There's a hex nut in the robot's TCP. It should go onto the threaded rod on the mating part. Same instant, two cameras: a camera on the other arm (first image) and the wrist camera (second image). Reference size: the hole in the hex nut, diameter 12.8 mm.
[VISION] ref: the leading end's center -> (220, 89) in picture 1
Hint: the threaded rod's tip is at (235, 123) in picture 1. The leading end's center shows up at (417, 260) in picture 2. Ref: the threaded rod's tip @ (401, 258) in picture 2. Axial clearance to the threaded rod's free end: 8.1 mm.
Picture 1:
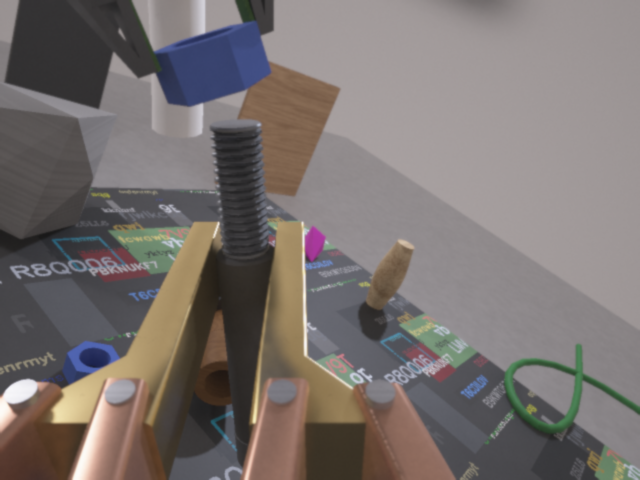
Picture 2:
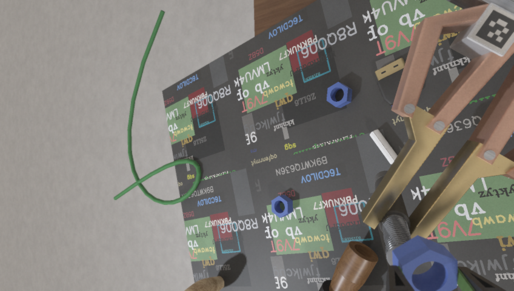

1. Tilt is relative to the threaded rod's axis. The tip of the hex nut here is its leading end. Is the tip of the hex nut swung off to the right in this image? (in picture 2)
No.
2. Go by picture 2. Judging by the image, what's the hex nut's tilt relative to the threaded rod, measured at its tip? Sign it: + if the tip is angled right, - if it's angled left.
-14°
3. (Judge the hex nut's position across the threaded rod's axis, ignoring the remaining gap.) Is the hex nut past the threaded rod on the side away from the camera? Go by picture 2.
No
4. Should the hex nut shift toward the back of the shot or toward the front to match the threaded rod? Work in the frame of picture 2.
Toward the back
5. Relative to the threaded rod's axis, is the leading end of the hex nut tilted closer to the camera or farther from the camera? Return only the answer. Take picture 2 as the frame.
Closer
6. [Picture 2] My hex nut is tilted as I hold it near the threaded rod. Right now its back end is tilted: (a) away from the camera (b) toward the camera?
a
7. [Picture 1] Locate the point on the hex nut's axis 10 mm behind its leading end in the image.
(202, 38)
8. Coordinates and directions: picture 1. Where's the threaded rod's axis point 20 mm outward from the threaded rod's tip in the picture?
(227, 25)
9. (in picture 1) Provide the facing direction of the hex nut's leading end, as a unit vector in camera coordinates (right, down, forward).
[0.26, 0.84, 0.48]
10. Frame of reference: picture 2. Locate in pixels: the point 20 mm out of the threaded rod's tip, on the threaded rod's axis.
(407, 288)
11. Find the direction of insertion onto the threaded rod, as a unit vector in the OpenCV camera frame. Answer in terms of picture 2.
[0.29, -0.23, 0.93]
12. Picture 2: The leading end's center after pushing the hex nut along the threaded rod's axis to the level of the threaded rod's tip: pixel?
(414, 249)
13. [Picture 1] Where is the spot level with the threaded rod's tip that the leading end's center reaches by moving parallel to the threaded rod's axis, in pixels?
(223, 129)
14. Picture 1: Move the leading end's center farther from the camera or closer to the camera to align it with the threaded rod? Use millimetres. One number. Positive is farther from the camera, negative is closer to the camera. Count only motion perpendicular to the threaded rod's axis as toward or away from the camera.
6.2
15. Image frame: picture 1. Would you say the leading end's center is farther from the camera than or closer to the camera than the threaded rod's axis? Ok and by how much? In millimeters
Closer, 6.2 mm
